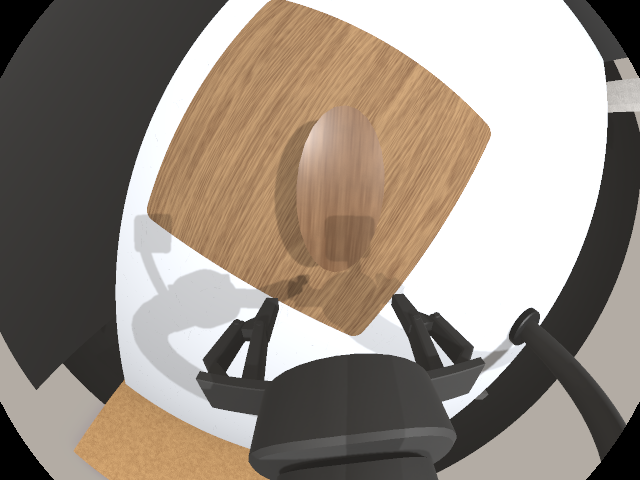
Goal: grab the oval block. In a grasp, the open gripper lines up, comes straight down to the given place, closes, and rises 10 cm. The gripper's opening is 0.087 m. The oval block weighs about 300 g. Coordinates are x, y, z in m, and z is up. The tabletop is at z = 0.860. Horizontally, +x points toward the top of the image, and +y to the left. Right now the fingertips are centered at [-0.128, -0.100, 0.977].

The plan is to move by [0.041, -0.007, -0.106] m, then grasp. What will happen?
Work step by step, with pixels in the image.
Open fingertips: [298, 223] and [373, 221]
Their height above the table: 0.011 m
Way in: clear.
The fingers overlap it by 0.032 m from their tips.
Width at the pads: 0.079 m
Once gripped, the pads press on it about 10° from head-on.
Weight: about 300 g
Center of mass: [339, 189], 0.038 m horizontally from the middle of where it's gripped
The pads can hold that.
Answer: It's held firmly, and lifts cleanly.

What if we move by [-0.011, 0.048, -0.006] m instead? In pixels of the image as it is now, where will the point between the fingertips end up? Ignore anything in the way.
[275, 310]

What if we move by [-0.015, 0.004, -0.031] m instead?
[328, 299]

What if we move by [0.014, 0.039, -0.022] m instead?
[287, 274]

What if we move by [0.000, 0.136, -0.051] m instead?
[202, 271]
